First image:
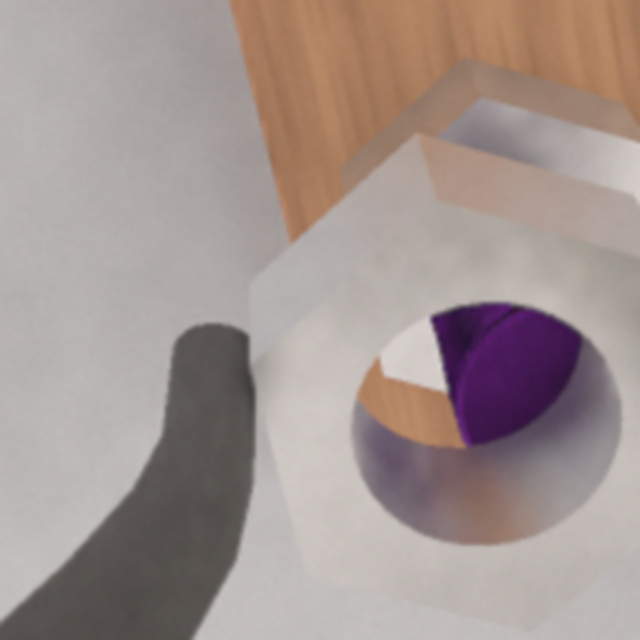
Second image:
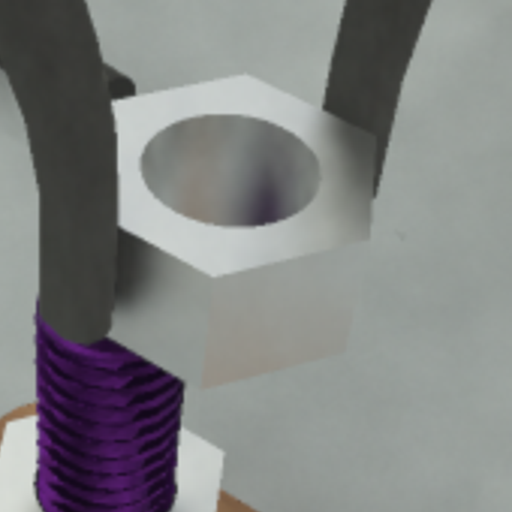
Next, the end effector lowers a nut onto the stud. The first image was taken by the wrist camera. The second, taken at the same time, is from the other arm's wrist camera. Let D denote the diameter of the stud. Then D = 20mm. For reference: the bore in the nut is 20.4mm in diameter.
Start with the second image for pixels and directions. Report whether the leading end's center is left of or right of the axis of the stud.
Right

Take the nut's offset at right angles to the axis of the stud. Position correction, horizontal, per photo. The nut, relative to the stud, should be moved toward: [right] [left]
Left

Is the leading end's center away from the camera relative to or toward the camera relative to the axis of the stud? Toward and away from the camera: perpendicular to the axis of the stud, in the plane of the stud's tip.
Away

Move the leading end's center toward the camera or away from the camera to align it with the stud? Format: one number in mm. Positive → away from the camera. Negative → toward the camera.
-1.1
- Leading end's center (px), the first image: x=461, y=338
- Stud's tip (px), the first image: x=566, y=403
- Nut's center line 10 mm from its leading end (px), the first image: x=475, y=388
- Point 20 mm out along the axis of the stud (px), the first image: x=607, y=514
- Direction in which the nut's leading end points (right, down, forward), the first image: [-0.01, -0.39, 0.92]
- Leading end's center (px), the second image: x=217, y=284
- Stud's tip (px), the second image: x=114, y=301
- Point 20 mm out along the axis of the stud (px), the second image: x=121, y=166
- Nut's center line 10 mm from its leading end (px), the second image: x=225, y=218
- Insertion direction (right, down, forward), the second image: [-0.05, 0.61, 0.79]
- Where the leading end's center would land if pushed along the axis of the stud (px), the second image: x=214, y=304
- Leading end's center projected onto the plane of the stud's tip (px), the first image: x=457, y=323
